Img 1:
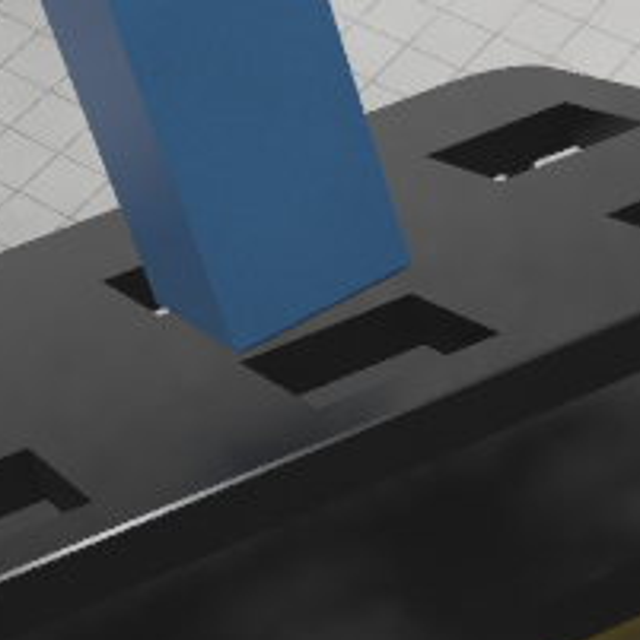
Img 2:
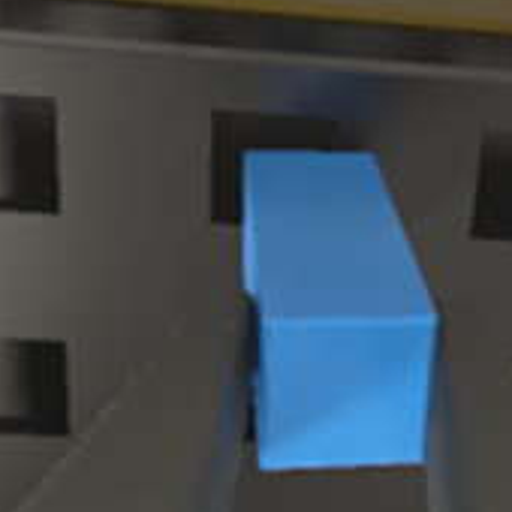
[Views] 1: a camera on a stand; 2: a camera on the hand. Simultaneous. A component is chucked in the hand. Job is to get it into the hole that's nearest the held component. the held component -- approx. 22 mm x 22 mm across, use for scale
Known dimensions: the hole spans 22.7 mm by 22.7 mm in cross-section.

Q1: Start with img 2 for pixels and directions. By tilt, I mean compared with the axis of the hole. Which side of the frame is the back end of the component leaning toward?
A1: Right

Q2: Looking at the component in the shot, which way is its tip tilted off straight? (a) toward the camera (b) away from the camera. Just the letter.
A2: b

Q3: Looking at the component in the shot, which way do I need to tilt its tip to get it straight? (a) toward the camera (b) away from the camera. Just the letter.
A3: a

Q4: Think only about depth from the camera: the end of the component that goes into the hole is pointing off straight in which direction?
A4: Away from the camera

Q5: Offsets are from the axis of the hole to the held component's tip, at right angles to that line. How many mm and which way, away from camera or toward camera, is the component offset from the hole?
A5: 3.2 mm away from the camera.

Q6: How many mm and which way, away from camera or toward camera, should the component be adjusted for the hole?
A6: 3.2 mm toward the camera.

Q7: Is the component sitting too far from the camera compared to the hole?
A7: Yes

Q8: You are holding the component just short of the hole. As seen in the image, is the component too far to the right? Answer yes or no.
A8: Yes

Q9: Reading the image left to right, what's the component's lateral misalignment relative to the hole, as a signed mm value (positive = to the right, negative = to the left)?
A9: +6.6 mm
